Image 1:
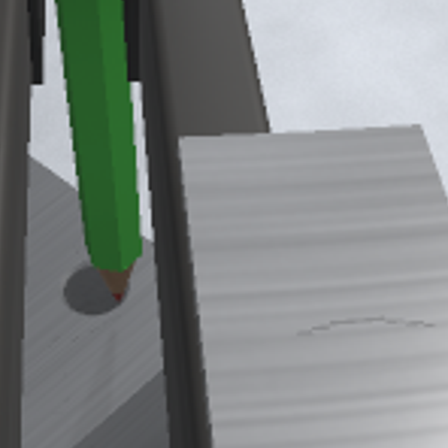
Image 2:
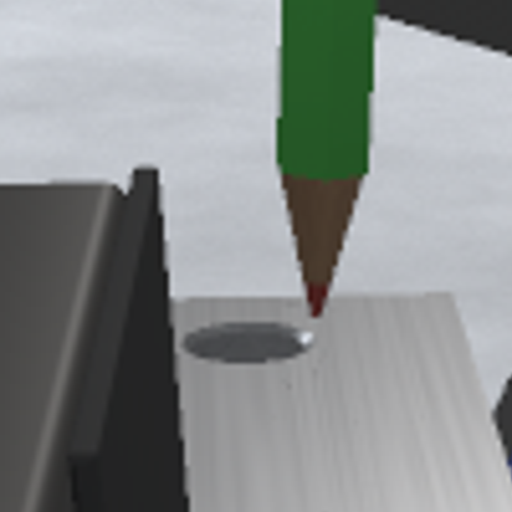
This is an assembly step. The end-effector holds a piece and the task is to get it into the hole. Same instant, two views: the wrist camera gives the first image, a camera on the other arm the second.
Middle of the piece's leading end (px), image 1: [118, 299]
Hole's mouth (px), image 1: [94, 287]
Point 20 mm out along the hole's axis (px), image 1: [82, 214]
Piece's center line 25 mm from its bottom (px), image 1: [109, 208]
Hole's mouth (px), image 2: [248, 342]
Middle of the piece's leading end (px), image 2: [315, 316]
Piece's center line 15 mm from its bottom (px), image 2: [322, 160]
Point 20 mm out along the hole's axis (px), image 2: [244, 133]
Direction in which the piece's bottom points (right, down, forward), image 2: [-0.06, 0.95, 0.31]
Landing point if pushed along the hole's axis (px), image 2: [316, 340]
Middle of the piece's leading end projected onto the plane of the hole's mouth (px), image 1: [119, 307]
